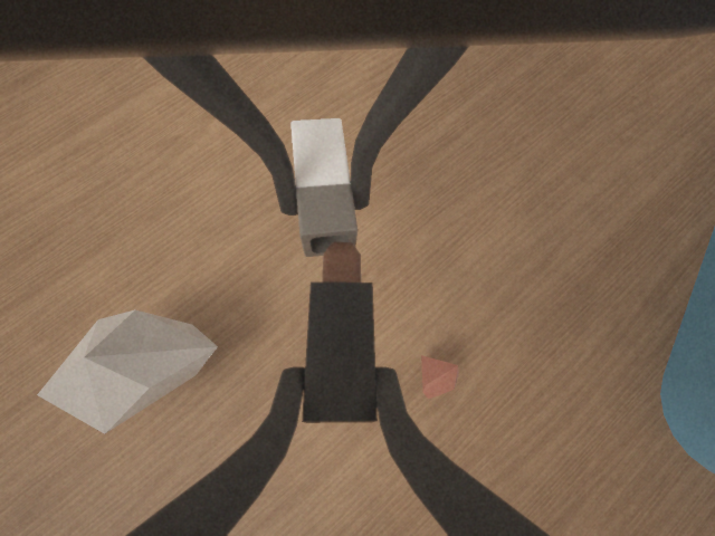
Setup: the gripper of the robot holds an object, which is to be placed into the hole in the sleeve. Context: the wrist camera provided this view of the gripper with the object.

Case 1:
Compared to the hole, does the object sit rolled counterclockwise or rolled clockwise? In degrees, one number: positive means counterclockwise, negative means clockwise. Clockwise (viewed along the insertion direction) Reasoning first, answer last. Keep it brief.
Across its tip, its midline runs from [331, 247] to [352, 247]
Matched to the hole, that would run from [331, 247] to [352, 247]
So it's rolled about 0°
=> 0
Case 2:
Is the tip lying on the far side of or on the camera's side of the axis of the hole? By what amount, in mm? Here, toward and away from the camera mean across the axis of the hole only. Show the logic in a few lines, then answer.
Tip at [342, 247], hole at [329, 244]
Gap along the axis ≈ 0.9 mm
Pushed straight in, it lands at [341, 245]
Its miss has a component of 2.0 px away from the camera
Scale that way ≈ 1.28 px/mm
Offset = 2.0 / 1.28 = 1.6 mm
=> 1.6 mm to the far side
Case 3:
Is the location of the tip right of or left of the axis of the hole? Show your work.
Tip at [342, 247], hole at [329, 244]
Gap along the axis ≈ 0.9 mm
Pushed straight in, it lands at [341, 245]
Its miss has a component of 11.9 px right
Scale that way ≈ 3.05 px/mm
Offset = 11.9 / 3.05 = 3.9 mm
=> Right
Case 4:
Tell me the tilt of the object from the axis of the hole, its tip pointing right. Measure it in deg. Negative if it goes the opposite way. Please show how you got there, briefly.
Tip at [342, 247]
50 mm back along its center line: [339, 413]
If it were straight, that would be at [363, 411]
The difference has a component of 23.3 px left
At about 3.73 px/mm, that's 23.3 / 3.73 = 6.2 mm
Its tail end leans asin(6.2 / 50) = 7° that way, so its tip points right
=> +7
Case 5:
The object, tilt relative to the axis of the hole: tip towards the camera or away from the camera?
Away
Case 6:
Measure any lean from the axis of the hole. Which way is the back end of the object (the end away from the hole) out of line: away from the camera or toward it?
Toward it
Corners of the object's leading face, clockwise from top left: [331, 241], [353, 242], [352, 252], [331, 252]
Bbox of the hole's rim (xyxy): [309, 234, 349, 253]
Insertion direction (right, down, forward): [-0.13, -0.93, 0.35]
